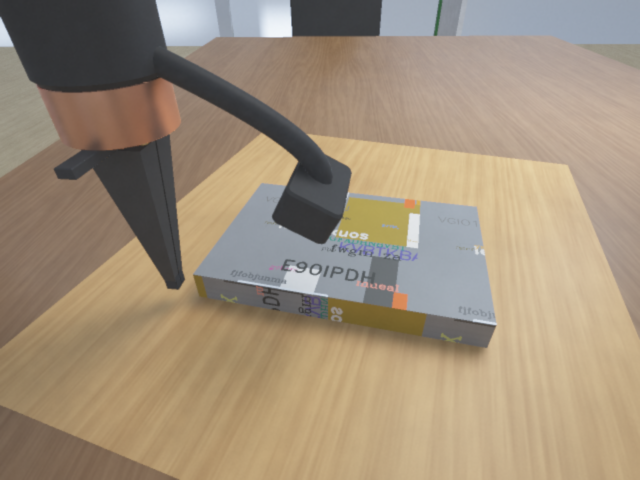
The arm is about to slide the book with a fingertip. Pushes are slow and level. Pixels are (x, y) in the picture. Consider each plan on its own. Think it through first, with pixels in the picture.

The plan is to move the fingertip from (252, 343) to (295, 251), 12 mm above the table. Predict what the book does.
Center of mass: (350, 247)
Looking along the push, its line passes 45 mm left of the center of mass.
Pushing on the left turns it clockwise.
Answer: It slides, and turns clockwise by about 20° (seen from above).

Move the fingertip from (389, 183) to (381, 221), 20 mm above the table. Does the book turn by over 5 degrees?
Center of mass: (350, 247)
Looking along the push, its line passes 23 mm left of the center of mass.
Pushing on the left turns it clockwise.
Answer: Yes

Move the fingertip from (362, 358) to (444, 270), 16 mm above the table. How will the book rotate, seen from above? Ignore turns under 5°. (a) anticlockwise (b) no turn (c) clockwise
Center of mass: (350, 247)
Looking along the push, its line passes 78 mm right of the center of mass.
Pushing on the right turns it counterclockwise.
Answer: a
